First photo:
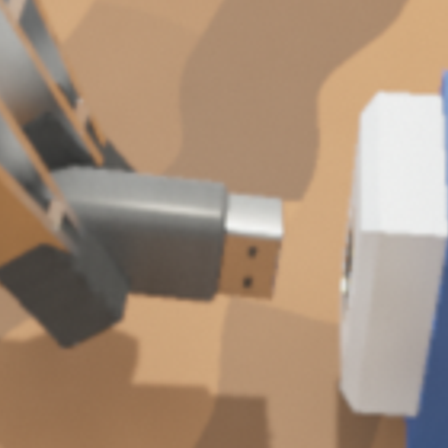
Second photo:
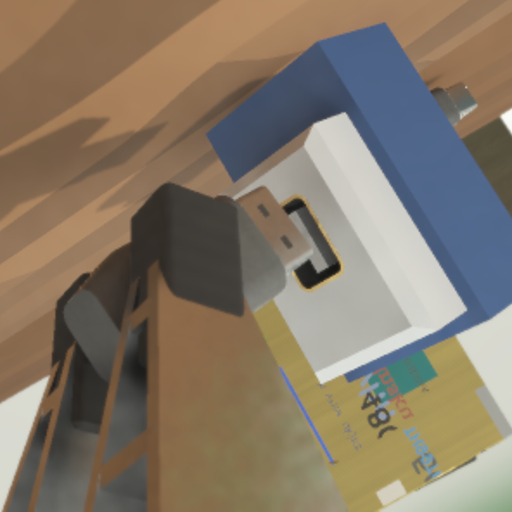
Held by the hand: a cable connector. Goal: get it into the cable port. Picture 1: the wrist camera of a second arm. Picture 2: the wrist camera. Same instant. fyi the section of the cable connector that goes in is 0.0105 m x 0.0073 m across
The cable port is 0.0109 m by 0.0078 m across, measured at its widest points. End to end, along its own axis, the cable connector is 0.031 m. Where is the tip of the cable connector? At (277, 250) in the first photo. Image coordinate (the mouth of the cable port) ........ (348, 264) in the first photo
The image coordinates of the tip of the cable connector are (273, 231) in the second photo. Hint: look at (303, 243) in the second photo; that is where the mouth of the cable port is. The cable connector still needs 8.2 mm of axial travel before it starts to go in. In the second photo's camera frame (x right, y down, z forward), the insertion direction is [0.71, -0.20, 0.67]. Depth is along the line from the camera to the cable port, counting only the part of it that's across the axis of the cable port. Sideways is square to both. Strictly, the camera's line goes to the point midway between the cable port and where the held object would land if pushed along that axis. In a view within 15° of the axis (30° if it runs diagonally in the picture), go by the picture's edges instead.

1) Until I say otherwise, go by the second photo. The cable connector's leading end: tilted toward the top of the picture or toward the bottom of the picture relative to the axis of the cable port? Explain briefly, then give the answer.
Leading end at (273, 231)
30 mm back along its center line: (102, 333)
If it were straight, that would be at (94, 315)
The difference has a component of 19.7 px toward the bottom of the picture
At about 9.81 px/mm, that's 19.7 / 9.81 = 2.0 mm
Its tail end leans asin(2.0 / 30) = 4° that way, so its leading end points toward the top of the picture
Answer: up
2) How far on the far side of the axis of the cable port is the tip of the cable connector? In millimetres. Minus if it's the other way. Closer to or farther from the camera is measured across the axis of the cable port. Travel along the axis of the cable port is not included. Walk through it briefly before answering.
The second photo: leading end at (273, 231), cable port at (303, 243)
The first photo: leading end at (277, 250), cable port at (348, 264)
Let g be the gap along the axis, d the offset away from the second photo's camera, and s the offset downward in the second photo
s ≈ -3.0 mm
In the second photo it looks 2.5 mm out along the axis: 0.67 g + 0.74 d + 0.01 s = 2.5
In the first photo it looks 8.4 mm out along the axis: 1.0 g - 0.04 d - 0.05 s = 8.4
Solving: g = 8.1 mm, d = -3.9 mm
Answer: -3.9
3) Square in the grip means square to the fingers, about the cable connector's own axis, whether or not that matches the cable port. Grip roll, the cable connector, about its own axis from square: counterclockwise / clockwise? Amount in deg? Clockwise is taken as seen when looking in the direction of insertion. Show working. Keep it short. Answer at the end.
Across its leading end, its midline runs from (248, 197) to (299, 266)
Square in the fingers, that would run from (247, 197) to (300, 265)
So it's rolled about 2° clockwise
Answer: clockwise, 2°
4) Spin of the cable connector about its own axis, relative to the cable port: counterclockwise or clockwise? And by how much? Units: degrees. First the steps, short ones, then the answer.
Across its leading end, its midline runs from (248, 197) to (299, 266)
Matched to the cable port, that would run from (250, 195) to (297, 267)
So it's rolled about 5° counterclockwise
Answer: counterclockwise, 5°
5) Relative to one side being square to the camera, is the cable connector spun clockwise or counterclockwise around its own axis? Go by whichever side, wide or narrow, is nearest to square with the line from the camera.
counterclockwise
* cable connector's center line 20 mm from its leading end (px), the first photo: (109, 232)
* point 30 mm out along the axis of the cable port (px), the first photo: (89, 247)
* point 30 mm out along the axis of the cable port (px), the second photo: (141, 324)
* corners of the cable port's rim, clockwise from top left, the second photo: (264, 219), (300, 194), (344, 269), (305, 291)
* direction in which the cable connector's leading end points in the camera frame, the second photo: [0.68, -0.26, 0.68]
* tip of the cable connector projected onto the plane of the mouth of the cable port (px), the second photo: (313, 212)
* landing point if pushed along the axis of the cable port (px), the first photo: (347, 254)
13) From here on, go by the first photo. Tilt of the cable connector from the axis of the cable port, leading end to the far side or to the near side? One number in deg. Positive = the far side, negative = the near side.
3
